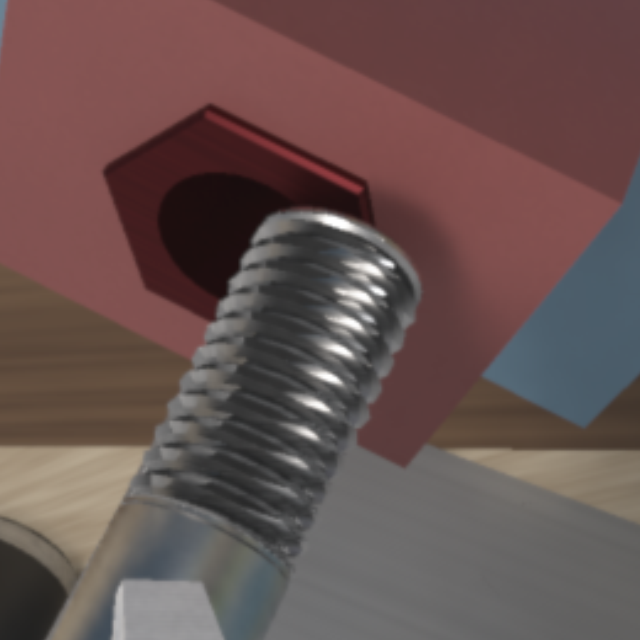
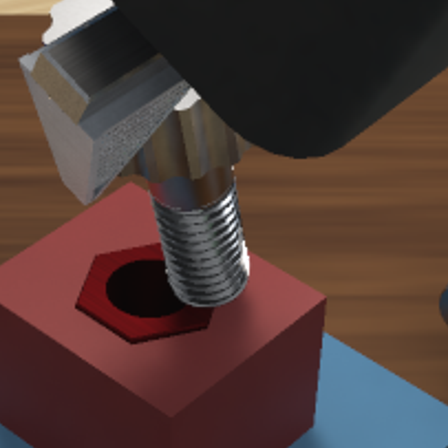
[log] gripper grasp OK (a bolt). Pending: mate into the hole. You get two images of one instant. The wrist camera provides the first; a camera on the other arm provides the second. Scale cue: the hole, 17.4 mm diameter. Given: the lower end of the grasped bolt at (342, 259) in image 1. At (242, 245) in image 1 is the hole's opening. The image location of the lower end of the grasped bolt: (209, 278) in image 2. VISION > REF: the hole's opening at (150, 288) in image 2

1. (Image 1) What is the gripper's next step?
Swing the bolt's back end 13.1° toward the camera, pivoting on its tip. Shift the bolt 9 mm left and 8 mm away from the camera. Then push it straight in.
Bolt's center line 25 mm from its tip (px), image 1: (223, 504)
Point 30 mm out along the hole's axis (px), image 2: (148, 163)
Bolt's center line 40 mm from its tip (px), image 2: (182, 134)
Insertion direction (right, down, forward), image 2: [-0.02, 0.69, 0.72]
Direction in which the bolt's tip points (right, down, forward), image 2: [0.12, 0.54, 0.83]
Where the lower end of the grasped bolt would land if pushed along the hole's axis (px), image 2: (209, 289)
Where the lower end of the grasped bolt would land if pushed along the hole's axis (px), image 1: (353, 237)
